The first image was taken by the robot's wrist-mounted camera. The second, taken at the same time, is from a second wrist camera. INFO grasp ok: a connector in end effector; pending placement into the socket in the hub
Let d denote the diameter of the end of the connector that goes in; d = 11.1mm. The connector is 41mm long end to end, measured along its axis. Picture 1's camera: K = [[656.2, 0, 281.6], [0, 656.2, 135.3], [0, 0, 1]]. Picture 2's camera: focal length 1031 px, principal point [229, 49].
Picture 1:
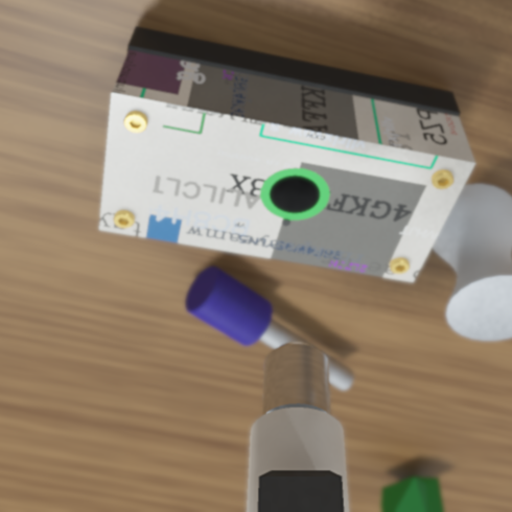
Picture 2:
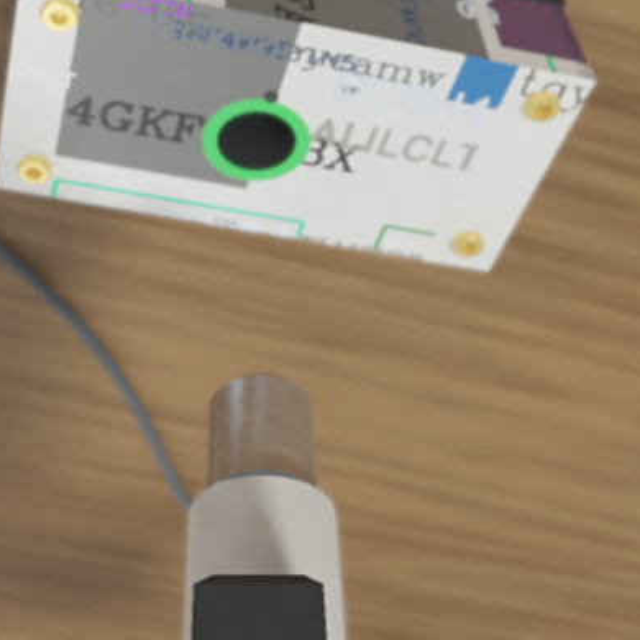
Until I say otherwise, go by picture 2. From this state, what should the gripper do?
It's lined up and straight, so slide it straight in.
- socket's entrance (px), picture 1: [294, 194]
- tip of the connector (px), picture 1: [296, 355]
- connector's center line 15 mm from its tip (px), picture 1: [297, 439]
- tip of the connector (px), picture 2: [260, 393]
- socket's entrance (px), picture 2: [256, 141]
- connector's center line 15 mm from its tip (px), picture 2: [262, 526]
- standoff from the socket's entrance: 41 mm
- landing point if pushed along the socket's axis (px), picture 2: [256, 141]
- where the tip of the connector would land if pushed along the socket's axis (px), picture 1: [294, 194]
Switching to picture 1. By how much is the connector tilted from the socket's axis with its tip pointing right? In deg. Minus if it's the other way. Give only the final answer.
0
